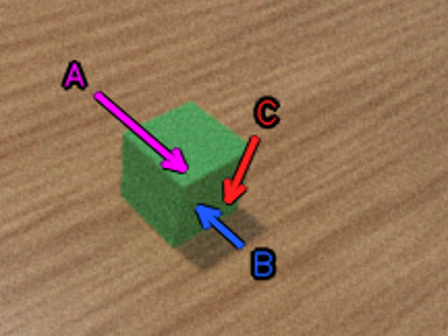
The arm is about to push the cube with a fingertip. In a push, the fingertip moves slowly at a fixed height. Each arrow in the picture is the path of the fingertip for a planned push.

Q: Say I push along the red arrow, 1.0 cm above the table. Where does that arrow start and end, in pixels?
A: From (255, 138) to (228, 200)

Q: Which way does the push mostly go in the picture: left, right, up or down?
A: down

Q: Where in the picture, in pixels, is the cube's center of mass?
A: (182, 173)

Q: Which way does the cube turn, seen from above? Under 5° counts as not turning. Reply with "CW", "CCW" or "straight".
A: CW
